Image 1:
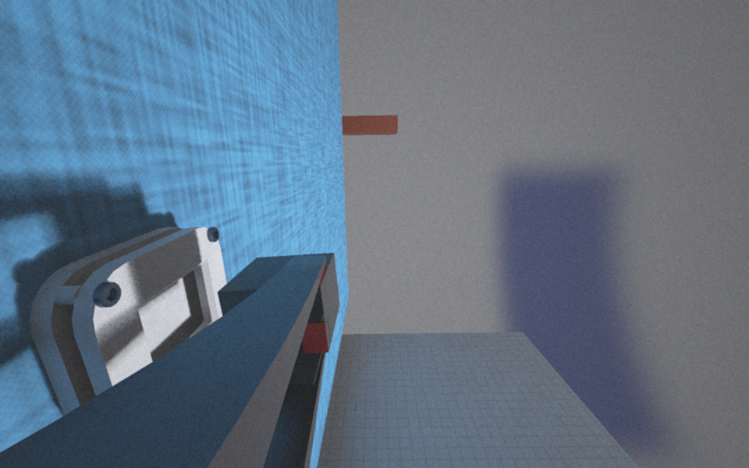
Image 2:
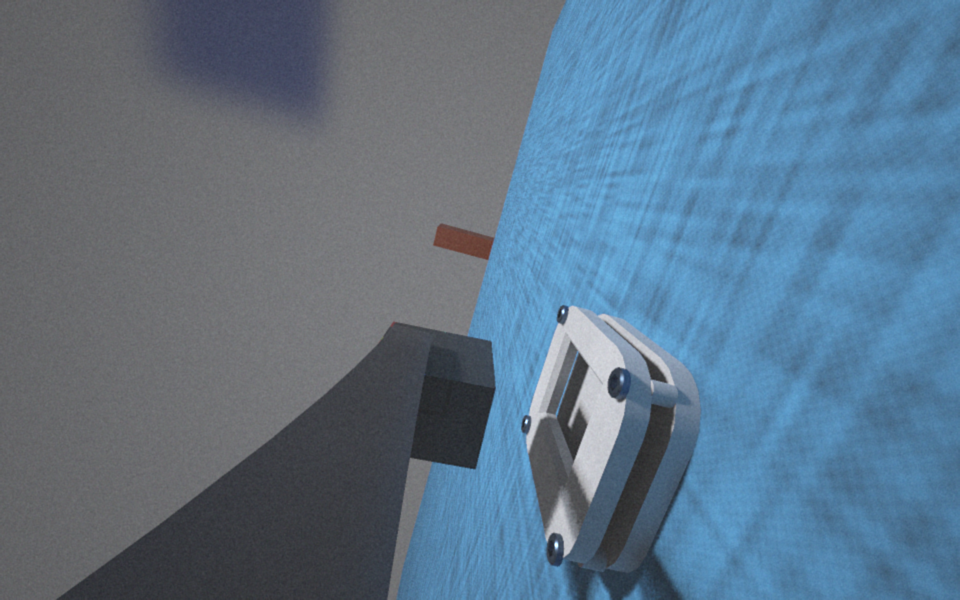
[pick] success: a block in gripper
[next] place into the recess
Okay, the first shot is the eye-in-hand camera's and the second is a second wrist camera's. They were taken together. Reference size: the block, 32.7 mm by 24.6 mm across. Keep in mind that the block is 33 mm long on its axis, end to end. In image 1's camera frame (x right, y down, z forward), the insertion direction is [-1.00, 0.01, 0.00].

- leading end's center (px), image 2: [484, 398]

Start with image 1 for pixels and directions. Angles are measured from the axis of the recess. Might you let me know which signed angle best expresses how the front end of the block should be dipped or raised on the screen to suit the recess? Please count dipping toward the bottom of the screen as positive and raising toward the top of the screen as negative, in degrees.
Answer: -3°
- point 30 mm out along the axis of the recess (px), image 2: [467, 377]
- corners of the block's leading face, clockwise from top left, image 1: [217, 291], [256, 257], [265, 309], [231, 357]
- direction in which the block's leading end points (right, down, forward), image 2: [0.98, 0.20, 0.06]

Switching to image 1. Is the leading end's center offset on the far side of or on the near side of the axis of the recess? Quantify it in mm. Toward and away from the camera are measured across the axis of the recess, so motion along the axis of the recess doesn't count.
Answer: near side, 2.3 mm
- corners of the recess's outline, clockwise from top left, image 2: [565, 338], [597, 387], [562, 481], [540, 411]
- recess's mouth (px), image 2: [564, 401]
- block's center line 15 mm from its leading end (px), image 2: [435, 389]
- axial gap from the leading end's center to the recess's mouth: 23.3 mm

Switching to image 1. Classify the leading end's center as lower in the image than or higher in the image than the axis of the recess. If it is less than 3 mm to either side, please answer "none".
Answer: higher
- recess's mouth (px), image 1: [186, 316]
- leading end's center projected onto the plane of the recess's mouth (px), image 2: [558, 416]
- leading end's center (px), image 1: [245, 302]
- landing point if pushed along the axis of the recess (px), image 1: [184, 302]
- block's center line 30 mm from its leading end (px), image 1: [323, 297]

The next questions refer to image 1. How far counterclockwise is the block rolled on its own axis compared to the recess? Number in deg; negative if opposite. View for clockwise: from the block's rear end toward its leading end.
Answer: -2
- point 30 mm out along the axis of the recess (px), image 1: [264, 315]

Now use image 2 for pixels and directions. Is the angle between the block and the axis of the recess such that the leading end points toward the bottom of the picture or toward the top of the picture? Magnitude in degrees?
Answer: up, 3 degrees

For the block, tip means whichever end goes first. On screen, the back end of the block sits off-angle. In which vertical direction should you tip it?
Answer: Up
